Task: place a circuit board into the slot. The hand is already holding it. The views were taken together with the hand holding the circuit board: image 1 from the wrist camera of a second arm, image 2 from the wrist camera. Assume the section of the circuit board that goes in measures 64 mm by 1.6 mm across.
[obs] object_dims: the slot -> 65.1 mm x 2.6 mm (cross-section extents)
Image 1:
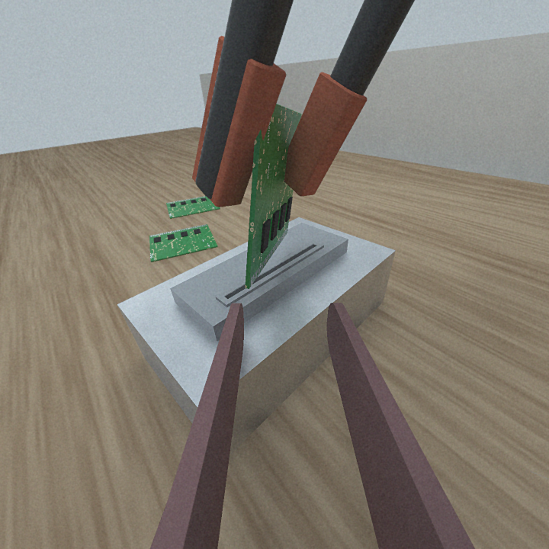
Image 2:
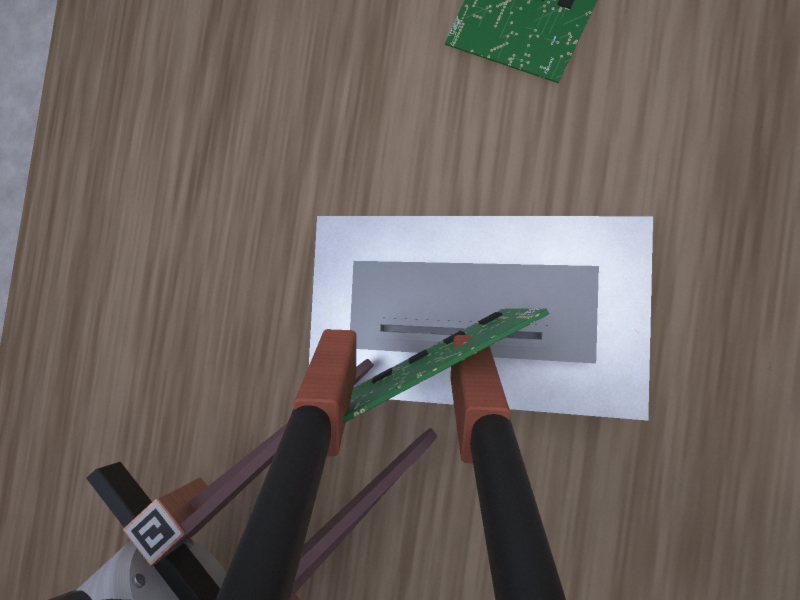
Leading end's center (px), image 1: (270, 254)
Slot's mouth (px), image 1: (276, 267)
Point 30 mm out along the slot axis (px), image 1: (273, 213)
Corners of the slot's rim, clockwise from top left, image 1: (224, 295), (313, 243), (316, 245), (228, 298)
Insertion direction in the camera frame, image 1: [0.05, 0.81, 0.58]
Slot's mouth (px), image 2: (458, 331)
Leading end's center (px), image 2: (428, 350)
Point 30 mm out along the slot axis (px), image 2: (451, 332)
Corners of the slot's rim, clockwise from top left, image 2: (381, 324), (541, 332), (540, 339), (380, 331)
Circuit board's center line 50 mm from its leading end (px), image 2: (436, 366)
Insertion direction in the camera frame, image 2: [0.20, 0.05, 0.98]
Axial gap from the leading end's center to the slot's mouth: 15.3 mm
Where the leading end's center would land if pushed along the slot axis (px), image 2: (433, 348)
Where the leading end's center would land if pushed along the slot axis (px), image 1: (272, 281)
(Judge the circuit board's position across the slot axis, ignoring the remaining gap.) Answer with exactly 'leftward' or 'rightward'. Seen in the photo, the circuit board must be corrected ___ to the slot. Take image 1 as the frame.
rightward
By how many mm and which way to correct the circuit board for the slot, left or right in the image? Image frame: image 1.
2.3 mm right
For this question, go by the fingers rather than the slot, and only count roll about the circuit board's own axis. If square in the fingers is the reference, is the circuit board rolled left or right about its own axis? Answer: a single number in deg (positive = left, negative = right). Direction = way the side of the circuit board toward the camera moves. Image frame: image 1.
-31
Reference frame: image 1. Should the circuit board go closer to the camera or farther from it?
Farther
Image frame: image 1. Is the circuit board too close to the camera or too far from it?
Too close
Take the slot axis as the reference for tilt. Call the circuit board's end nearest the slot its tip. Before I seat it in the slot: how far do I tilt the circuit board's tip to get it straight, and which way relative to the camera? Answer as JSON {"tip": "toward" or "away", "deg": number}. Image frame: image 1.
{"tip": "away", "deg": 6}
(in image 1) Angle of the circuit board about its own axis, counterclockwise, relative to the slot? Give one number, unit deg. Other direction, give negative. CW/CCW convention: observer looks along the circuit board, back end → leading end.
31
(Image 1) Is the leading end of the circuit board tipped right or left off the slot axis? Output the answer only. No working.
Left
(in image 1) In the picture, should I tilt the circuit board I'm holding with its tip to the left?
No
